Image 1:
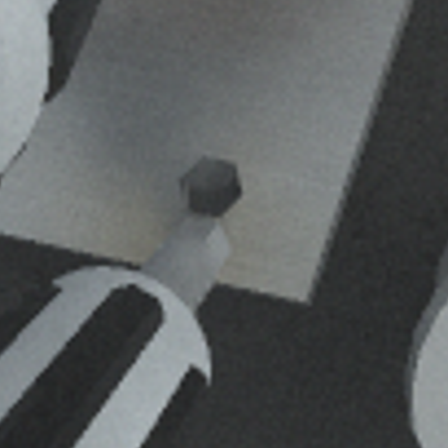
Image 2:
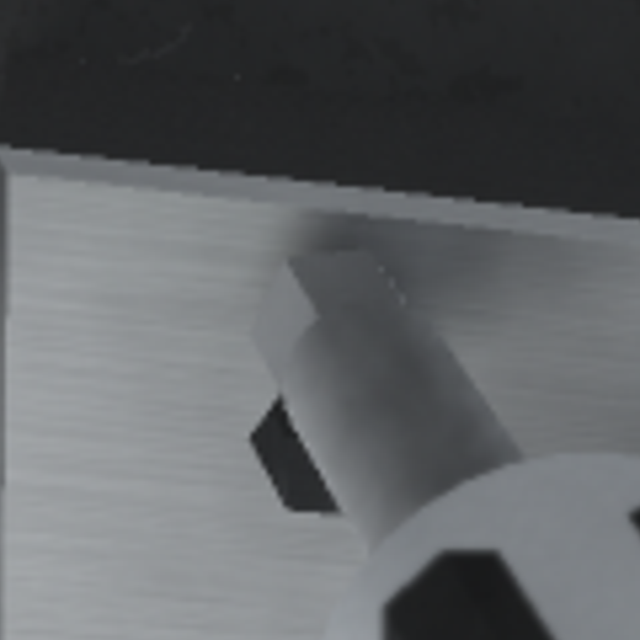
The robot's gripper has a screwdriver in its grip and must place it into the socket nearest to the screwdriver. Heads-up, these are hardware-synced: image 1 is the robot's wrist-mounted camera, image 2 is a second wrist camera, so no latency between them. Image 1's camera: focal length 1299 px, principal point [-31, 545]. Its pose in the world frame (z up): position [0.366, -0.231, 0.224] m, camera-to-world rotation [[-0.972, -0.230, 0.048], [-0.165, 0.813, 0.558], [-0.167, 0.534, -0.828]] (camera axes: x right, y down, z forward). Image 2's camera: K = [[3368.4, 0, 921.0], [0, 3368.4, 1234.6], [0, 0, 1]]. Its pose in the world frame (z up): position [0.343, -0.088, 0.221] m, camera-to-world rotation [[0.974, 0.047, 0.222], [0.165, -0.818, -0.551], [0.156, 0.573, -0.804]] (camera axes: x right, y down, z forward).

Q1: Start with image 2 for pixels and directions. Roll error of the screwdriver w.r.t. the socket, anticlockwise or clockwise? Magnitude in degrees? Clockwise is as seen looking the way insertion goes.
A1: 9° anticlockwise

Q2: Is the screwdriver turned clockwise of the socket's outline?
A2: No.

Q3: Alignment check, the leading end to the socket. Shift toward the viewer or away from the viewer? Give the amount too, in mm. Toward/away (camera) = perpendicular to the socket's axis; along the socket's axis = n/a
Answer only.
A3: 8.7 mm away

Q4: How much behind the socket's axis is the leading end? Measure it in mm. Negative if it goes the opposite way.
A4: -8.7

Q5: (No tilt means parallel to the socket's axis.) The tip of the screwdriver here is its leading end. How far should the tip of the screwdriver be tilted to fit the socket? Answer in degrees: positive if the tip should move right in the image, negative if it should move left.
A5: +12°

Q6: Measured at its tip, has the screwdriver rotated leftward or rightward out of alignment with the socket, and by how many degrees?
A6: Leftward, 12°

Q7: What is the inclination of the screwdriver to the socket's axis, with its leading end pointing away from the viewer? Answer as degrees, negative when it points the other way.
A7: -1
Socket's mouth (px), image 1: [210, 187]
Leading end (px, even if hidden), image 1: [201, 245]
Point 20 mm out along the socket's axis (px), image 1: [208, 230]
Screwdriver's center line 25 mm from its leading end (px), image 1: [161, 298]
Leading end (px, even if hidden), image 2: [329, 320]
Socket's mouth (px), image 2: [333, 446]
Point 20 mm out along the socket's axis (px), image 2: [338, 581]
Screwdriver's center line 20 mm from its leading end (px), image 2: [411, 451]
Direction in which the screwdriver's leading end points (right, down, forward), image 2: [-0.36, -0.57, 0.74]
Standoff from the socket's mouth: 2.0 mm
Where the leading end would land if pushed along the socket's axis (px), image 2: [329, 308]
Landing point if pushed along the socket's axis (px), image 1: [201, 241]

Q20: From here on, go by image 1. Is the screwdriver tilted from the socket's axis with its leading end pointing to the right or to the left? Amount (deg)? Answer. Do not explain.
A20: 12° right

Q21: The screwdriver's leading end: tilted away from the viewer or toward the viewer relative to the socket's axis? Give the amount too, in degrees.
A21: 2° away

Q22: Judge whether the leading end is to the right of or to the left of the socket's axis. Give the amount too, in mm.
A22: 1.1 mm left

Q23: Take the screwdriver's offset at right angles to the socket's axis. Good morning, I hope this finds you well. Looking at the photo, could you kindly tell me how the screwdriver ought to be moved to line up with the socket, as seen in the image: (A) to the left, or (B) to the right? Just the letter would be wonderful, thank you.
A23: B
